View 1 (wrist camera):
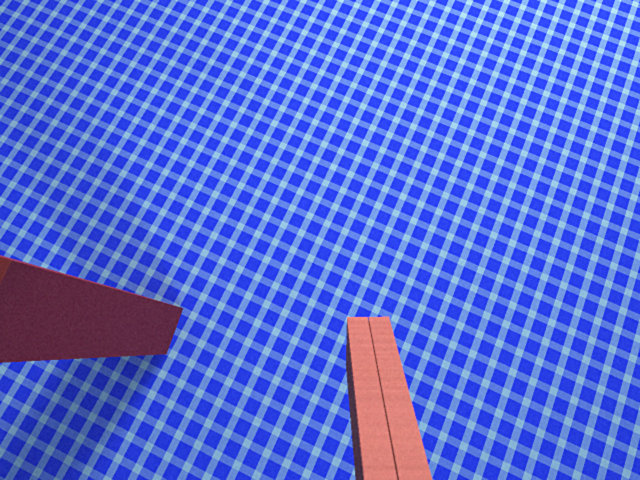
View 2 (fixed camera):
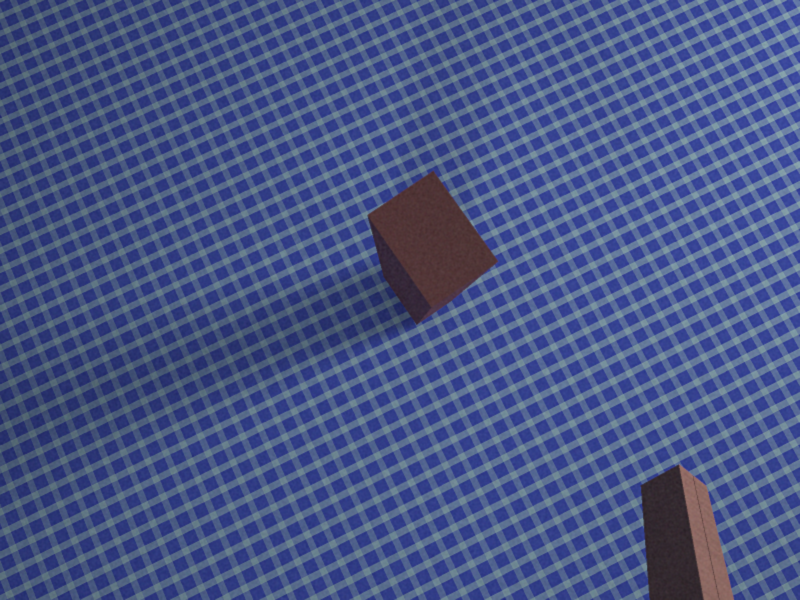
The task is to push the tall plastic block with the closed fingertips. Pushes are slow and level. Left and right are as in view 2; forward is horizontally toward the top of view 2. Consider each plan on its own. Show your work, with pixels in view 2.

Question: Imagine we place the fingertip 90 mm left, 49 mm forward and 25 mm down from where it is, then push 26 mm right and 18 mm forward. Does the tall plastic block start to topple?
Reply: Center of mass: (422, 271)
Path: (352, 310) to (430, 257)
The push is 81 mm up, and the edge of the base is 11 mm past the center of mass.
Tipping takes table friction over about 0.1, and most tables have more.
Answer: Yes

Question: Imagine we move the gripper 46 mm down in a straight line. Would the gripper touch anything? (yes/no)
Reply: Path of the gripper's tip: (672, 482) to (597, 444)
Height above the table: 106 mm to 60 mm
Nothing is in the way.
Answer: no
